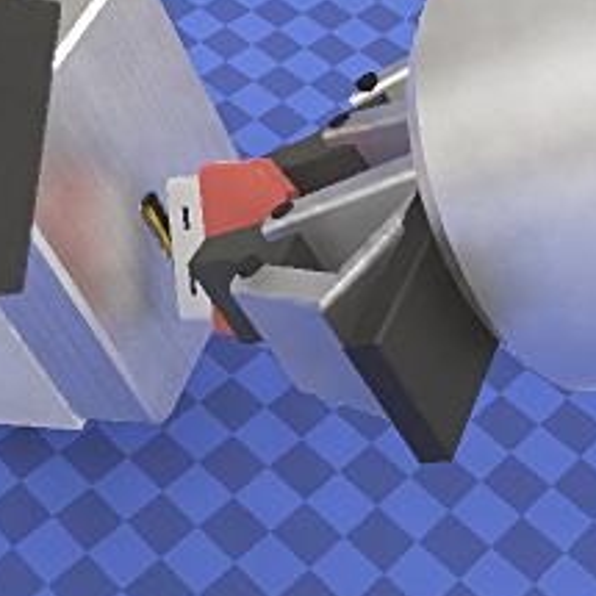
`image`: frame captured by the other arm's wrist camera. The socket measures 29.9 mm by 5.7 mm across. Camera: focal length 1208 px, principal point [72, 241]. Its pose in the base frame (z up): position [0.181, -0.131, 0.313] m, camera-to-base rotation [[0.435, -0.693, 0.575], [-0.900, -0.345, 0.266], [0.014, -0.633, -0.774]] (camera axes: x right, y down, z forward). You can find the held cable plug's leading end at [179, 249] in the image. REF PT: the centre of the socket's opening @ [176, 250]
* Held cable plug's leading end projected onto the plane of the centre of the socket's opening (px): [160, 250]

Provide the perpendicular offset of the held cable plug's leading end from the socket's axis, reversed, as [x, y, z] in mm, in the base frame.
[4.2, -2.1, -3.5]
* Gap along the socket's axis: 5 mm

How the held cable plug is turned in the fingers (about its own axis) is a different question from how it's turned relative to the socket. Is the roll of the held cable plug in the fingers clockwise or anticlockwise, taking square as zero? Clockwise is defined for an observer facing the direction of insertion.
Clockwise

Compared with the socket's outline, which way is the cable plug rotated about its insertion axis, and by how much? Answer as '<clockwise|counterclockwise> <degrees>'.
clockwise 36

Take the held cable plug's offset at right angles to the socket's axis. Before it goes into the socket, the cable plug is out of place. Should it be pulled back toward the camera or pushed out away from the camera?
Pushed out

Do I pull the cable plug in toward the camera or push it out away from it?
Push it out away from the camera, 6 mm.

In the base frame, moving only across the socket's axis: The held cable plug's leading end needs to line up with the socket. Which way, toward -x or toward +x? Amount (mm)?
4 mm +x

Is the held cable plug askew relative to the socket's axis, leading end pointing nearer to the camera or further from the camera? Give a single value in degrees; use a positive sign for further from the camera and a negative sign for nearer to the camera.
0
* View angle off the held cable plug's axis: 56 degrees

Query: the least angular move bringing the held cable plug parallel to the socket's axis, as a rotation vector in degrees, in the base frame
[0, 0, 0]
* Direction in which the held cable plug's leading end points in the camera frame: [-0.78, 0.03, 0.63]

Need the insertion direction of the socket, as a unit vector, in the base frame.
[0.00, 0.85, -0.52]
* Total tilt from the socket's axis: 0 degrees
